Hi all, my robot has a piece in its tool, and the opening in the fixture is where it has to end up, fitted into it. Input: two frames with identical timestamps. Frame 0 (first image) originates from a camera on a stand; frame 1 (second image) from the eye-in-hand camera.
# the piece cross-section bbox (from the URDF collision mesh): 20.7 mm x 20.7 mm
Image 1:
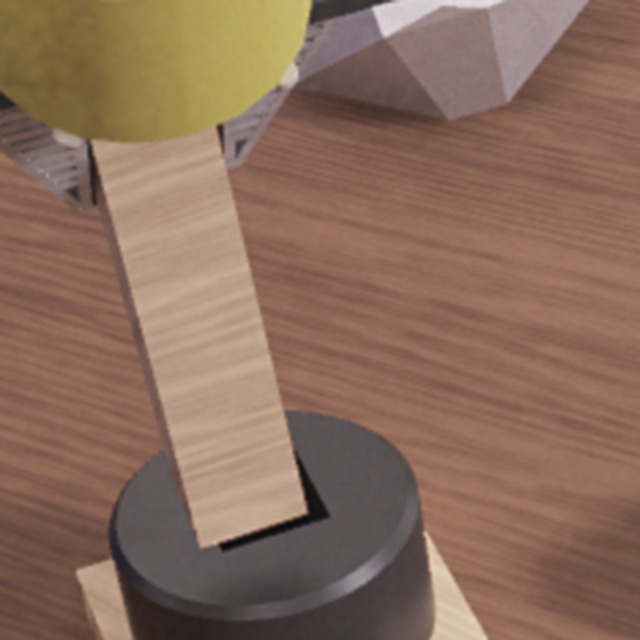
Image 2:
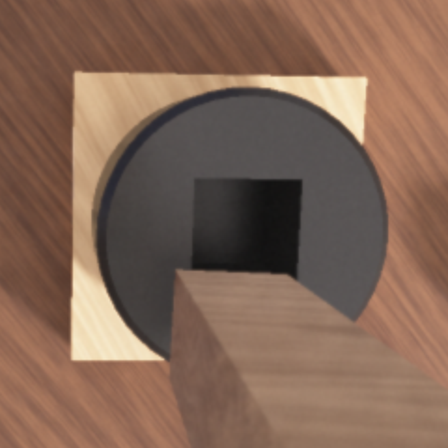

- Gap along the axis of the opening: 15.3 mm
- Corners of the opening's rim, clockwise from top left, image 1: (190, 484), (296, 451), (331, 517), (222, 552)
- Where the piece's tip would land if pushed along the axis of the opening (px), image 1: (252, 560)
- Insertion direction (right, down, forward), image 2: [-0.05, -0.16, 0.99]
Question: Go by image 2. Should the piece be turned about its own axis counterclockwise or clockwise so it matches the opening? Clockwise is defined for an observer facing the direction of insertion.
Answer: Counterclockwise
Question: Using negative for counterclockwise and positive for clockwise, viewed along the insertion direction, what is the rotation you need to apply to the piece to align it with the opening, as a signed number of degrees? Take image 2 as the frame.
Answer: -2°
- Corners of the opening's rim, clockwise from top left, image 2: (194, 178), (302, 179), (296, 286), (190, 286)
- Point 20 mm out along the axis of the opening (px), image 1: (244, 422)
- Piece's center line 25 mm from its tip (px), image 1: (214, 397)
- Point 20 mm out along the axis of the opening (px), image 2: (271, 246)
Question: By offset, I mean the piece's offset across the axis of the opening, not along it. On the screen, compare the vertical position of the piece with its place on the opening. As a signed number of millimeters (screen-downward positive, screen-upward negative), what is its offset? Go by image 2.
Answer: +15.6 mm
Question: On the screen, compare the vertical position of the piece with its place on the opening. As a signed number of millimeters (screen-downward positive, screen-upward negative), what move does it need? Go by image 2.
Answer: -15.6 mm
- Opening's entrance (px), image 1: (259, 500)
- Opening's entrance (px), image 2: (246, 233)
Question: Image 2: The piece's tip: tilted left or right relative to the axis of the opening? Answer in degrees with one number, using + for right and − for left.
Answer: 2
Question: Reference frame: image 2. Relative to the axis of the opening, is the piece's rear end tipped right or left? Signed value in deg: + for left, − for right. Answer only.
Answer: 2
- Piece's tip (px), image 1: (239, 499)
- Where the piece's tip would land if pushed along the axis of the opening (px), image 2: (212, 308)
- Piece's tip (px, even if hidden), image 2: (226, 325)
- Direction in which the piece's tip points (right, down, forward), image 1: [0.21, 0.75, 0.63]
